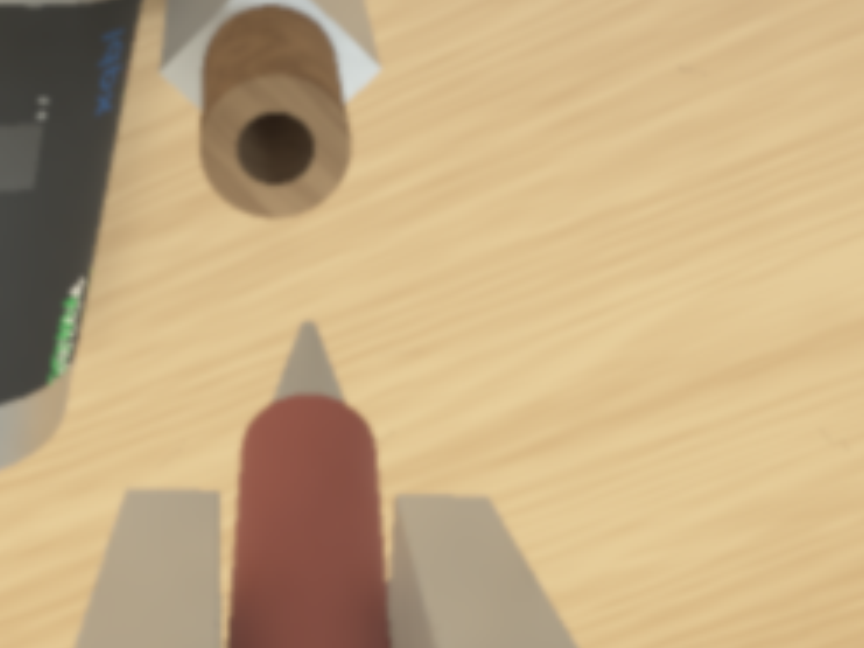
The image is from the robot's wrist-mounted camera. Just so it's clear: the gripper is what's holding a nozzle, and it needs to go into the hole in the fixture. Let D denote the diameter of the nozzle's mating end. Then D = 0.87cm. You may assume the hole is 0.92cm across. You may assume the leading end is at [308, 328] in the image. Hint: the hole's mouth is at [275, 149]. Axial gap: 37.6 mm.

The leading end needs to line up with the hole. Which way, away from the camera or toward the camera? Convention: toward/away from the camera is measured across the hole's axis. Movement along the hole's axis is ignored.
Toward
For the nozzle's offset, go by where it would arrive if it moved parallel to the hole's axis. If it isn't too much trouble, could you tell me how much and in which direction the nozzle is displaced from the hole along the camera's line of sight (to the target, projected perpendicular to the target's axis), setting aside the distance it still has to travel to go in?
3.1 mm away from the camera
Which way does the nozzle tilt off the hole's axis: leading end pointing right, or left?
Right
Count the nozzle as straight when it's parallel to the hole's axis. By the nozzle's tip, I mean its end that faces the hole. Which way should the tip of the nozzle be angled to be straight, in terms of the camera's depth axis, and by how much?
Toward the camera, 4°
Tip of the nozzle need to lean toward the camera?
Yes
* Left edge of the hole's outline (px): [236, 152]
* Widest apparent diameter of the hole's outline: 79 px
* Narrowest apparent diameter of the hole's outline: 74 px
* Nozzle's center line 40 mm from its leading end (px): [308, 560]
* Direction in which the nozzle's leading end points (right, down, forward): [0.04, -0.48, 0.88]
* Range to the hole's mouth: 18.6 cm
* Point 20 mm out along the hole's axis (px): [280, 223]
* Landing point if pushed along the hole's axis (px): [294, 172]
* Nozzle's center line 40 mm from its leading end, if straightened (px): [331, 586]
